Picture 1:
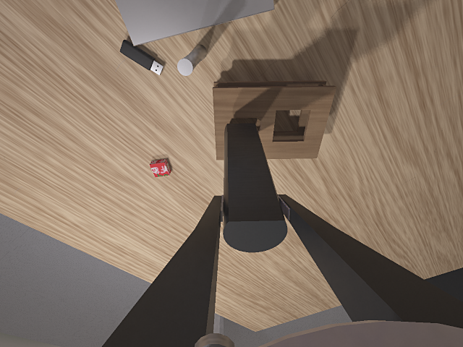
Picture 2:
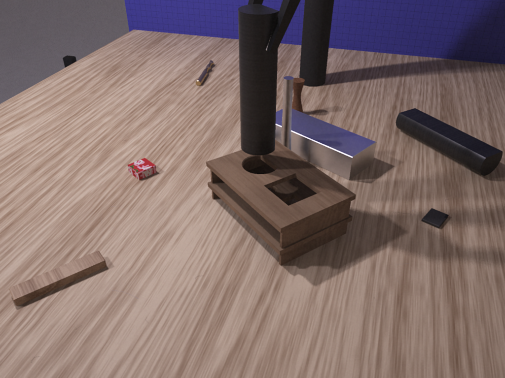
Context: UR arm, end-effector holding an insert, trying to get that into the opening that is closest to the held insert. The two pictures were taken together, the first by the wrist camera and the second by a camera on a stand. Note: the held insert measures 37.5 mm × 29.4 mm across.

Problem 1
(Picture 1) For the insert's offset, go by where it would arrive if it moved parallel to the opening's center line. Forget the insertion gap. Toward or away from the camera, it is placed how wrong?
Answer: Too much toward the camera

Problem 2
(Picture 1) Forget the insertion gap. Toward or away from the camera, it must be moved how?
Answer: Away from the camera

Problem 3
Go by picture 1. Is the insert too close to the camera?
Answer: Yes.

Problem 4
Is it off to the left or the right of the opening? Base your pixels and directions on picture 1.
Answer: left

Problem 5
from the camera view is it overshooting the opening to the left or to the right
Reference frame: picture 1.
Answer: to the left
